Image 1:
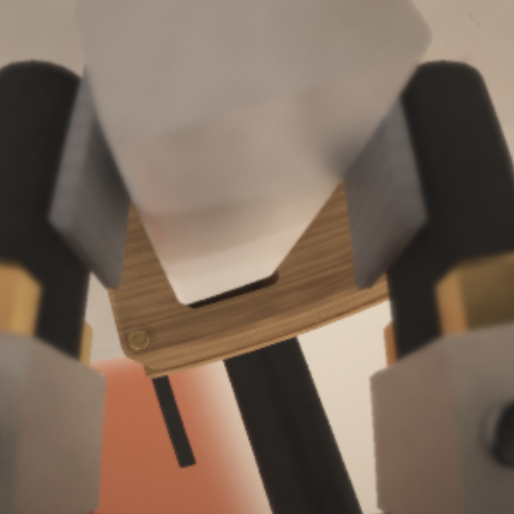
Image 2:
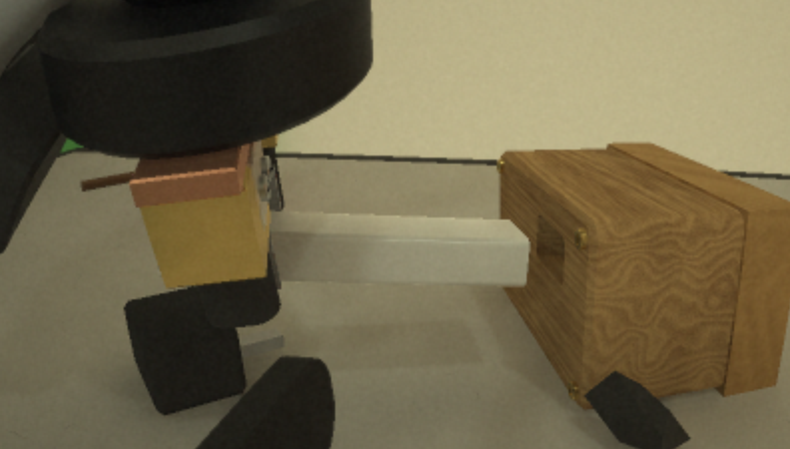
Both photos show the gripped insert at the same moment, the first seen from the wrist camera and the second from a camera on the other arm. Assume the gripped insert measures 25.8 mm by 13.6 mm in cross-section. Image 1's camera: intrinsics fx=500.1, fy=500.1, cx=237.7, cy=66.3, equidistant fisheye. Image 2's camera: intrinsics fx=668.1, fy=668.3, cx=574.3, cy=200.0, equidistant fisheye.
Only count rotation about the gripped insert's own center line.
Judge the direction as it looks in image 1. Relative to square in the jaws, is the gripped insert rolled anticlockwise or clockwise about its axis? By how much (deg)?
anticlockwise, 20 degrees
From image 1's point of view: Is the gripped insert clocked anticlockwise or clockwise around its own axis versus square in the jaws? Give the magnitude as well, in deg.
anticlockwise, 20 degrees
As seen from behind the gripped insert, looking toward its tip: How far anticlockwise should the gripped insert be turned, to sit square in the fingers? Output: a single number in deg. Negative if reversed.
-20
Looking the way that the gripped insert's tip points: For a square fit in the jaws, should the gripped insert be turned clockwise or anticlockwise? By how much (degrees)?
clockwise, 20 degrees
